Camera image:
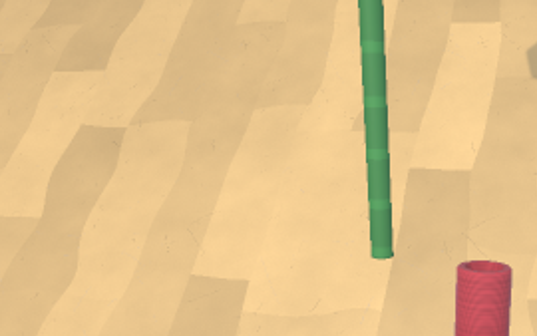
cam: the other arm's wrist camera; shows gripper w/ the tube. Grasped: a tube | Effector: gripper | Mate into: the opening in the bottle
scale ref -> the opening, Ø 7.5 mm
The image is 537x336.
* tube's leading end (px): (382, 256)
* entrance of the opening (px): (484, 266)
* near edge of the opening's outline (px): (485, 271)
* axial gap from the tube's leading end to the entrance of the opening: 1.1 mm
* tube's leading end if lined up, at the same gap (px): (484, 260)
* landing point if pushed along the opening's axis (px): (382, 262)
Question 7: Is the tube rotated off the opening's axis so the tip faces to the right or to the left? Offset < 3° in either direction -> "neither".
neither
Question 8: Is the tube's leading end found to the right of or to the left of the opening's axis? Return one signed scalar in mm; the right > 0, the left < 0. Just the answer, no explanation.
-18.8
